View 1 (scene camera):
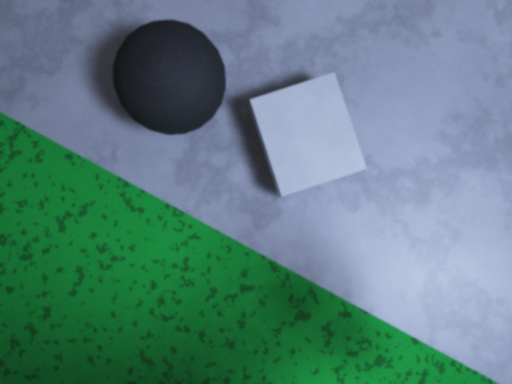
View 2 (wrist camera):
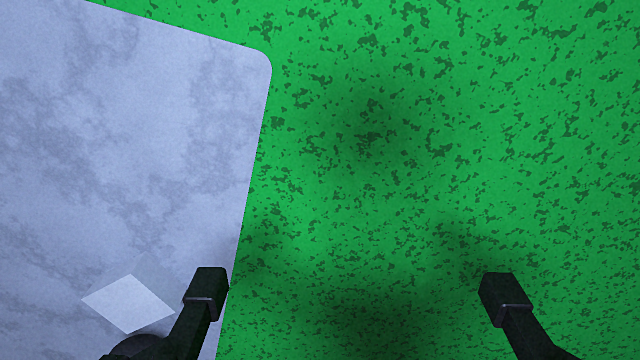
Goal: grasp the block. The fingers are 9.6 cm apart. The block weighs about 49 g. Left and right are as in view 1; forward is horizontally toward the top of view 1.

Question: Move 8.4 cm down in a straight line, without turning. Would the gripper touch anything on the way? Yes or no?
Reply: No
